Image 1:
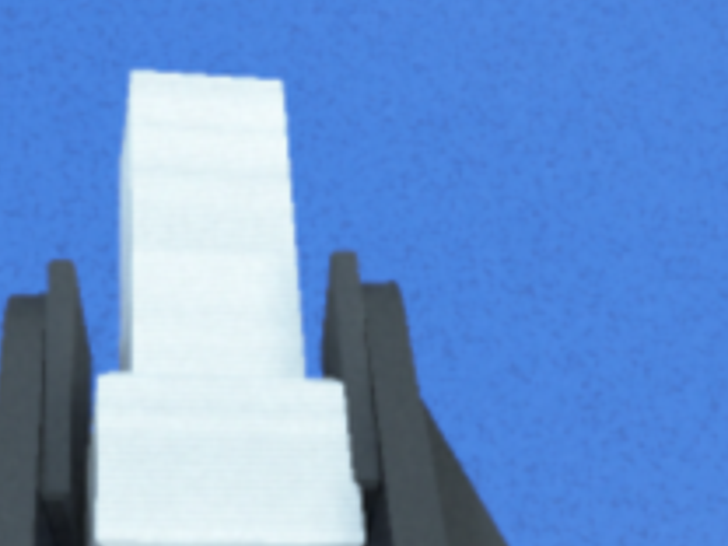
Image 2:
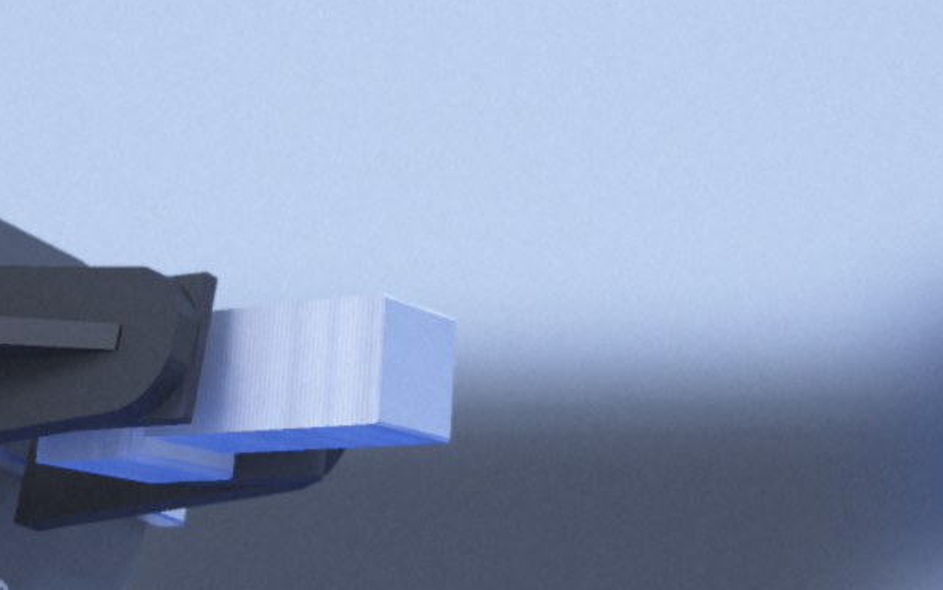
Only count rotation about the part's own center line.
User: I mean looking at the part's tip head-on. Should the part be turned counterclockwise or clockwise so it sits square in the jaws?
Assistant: Clockwise
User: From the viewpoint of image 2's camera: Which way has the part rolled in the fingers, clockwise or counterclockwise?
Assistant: Counterclockwise
